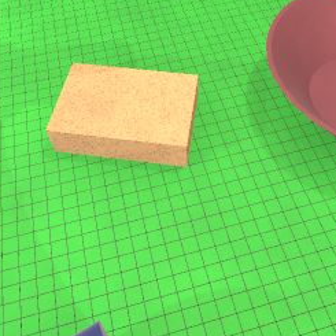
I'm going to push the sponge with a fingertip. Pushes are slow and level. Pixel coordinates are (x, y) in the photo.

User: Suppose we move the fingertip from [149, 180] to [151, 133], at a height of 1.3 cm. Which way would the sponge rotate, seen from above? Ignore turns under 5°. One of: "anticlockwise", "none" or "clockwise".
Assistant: anticlockwise
